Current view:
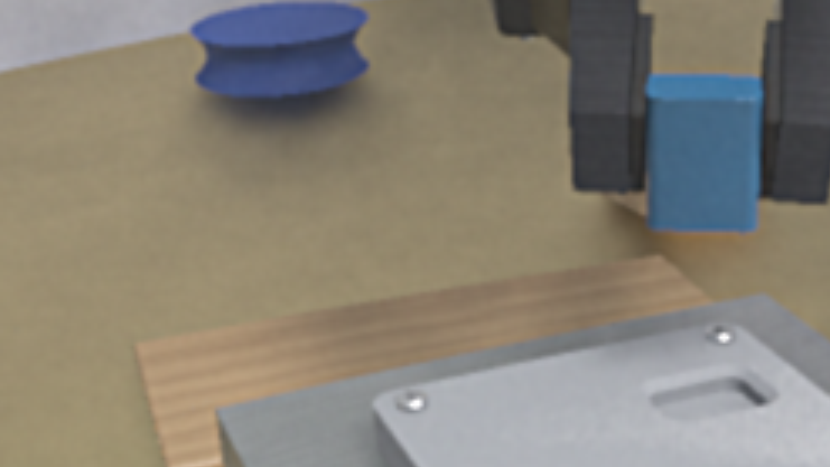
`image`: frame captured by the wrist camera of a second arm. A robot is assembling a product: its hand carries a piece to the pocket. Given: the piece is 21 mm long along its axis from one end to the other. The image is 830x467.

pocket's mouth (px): (709,391)
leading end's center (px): (702,216)
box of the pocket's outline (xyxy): [643, 365, 775, 419]
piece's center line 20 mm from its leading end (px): (704,91)
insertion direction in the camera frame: [-0.03, 0.83, 0.56]
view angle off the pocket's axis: 61°
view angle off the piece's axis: 65°
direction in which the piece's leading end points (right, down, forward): [0.01, 0.79, 0.61]
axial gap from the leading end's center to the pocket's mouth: 27.5 mm
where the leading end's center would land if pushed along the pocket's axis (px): (692,377)
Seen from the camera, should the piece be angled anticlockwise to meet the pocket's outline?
Yes
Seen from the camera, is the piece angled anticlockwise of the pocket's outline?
No
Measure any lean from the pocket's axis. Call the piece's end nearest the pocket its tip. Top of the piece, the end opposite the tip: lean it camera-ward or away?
Away
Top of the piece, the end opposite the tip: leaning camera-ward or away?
Camera-ward
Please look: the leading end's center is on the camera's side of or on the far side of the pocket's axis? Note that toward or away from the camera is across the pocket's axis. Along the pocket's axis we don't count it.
far side
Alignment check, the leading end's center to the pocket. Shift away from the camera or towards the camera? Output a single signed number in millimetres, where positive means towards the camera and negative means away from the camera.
4.3
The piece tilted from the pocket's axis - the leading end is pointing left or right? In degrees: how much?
right, 2°
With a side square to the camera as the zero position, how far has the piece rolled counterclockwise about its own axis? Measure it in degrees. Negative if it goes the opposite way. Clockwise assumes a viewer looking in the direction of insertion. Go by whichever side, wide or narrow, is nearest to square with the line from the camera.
0
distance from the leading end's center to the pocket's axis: 5.1 mm
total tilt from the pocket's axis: 4°
